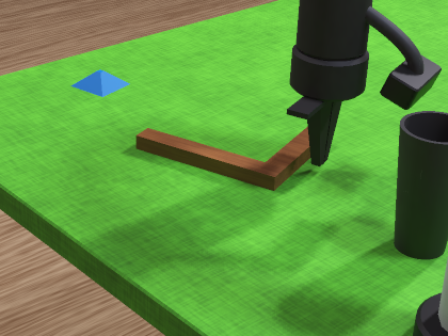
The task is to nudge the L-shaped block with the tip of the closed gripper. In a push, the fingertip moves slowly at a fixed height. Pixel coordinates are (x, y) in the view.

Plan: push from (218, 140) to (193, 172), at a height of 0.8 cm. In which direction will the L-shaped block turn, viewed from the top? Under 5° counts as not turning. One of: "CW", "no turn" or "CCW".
CCW

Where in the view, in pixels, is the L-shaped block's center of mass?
(243, 155)
